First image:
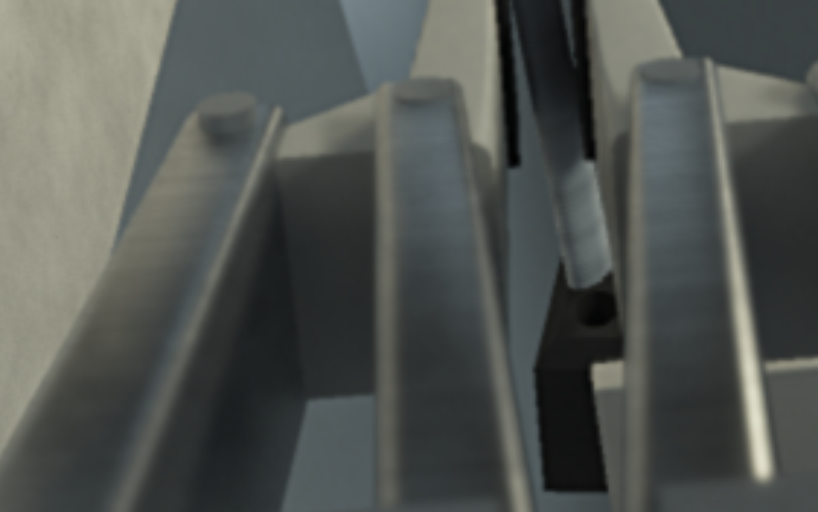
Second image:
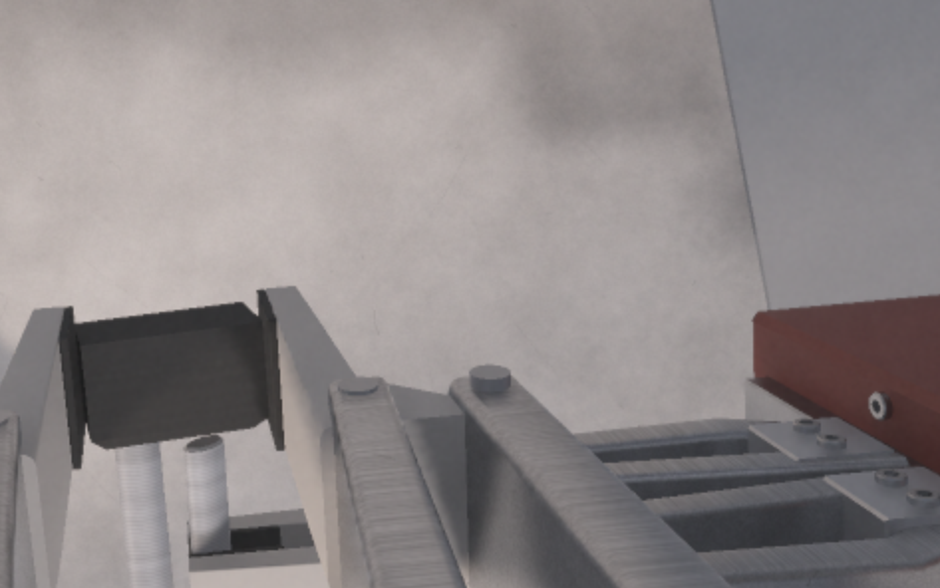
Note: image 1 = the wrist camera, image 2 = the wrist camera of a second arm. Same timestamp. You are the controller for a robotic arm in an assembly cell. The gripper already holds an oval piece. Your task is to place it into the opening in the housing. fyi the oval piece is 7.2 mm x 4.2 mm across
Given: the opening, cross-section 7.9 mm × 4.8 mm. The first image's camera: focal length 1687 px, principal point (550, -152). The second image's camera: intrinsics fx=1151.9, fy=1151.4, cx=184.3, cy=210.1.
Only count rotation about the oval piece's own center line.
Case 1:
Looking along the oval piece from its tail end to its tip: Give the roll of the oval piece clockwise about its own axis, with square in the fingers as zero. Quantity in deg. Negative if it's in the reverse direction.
30
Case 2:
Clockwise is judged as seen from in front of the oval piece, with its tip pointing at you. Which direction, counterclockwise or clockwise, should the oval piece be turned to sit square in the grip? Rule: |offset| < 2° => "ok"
clockwise
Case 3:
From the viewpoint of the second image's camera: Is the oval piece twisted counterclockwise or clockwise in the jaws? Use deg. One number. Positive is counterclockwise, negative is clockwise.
30
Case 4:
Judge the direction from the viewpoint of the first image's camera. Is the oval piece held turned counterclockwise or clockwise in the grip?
clockwise
